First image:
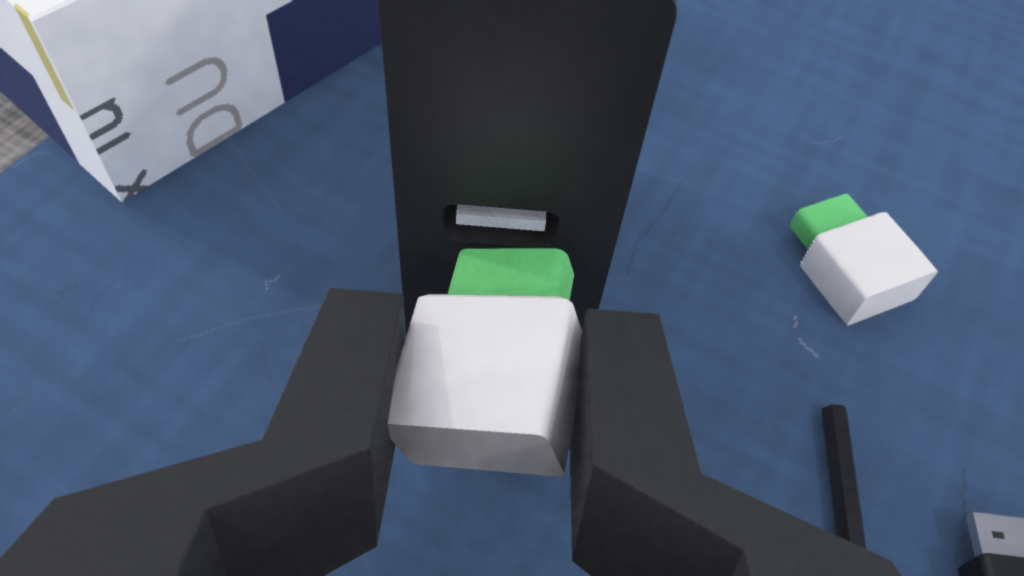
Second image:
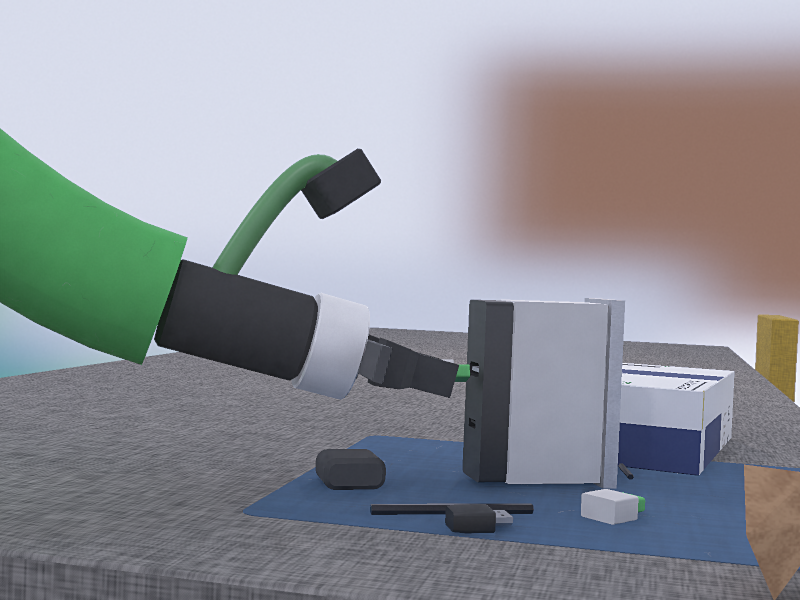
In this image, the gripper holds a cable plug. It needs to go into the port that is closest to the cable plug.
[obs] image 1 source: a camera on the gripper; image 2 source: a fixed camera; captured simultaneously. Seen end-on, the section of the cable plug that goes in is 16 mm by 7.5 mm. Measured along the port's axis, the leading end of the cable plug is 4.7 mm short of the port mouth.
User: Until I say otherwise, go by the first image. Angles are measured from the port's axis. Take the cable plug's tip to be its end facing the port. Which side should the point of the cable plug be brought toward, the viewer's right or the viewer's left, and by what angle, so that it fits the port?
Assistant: The viewer's left, 7.7°
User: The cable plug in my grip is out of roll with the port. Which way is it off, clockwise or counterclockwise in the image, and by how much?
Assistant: Counterclockwise, by 17.9°.
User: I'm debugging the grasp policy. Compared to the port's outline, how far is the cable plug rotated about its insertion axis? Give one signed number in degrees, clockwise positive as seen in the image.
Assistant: -17.9°
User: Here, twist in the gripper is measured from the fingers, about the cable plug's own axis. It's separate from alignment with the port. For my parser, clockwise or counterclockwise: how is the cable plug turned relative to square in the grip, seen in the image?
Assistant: counterclockwise
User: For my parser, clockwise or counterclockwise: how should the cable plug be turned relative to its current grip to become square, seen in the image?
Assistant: clockwise
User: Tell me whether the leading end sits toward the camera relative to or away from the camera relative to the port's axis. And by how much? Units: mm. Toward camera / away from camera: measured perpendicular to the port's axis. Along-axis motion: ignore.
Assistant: away, 2.2 mm
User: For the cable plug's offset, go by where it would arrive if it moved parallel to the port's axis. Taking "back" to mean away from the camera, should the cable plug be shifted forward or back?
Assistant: forward
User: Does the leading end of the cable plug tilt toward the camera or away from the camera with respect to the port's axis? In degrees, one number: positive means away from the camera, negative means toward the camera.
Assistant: -2.1
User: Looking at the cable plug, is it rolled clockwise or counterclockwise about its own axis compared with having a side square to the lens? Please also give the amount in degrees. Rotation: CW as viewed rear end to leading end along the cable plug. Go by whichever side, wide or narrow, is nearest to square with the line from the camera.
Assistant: counterclockwise, 21.8°
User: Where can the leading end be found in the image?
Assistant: [516, 263]
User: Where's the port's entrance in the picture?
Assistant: [500, 226]
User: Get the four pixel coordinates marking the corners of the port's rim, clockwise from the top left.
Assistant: [441, 203], [562, 212], [555, 249], [442, 240]
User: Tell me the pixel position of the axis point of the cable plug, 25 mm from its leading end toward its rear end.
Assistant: [479, 422]
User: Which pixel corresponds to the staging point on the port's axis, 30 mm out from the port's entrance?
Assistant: [485, 416]
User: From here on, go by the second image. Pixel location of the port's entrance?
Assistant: [474, 369]
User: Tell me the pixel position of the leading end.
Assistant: [467, 373]
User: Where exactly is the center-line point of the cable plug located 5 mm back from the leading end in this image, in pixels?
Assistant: [459, 373]
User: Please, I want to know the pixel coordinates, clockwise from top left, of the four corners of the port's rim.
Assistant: [470, 360], [479, 363], [478, 377], [469, 374]
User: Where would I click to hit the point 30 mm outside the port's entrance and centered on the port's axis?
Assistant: [424, 368]
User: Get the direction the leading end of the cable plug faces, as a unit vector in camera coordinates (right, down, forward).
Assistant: [0.99, 0.00, 0.10]
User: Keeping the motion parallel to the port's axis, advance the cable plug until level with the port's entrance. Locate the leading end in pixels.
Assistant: [475, 373]
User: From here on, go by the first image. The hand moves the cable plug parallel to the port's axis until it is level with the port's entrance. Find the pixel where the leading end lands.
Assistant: [518, 237]
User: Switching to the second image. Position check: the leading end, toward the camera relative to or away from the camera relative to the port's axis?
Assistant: toward
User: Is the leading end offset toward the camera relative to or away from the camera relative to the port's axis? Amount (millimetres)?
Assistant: toward, 2.5 mm
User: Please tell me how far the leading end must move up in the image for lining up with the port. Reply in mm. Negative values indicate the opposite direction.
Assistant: 2.4
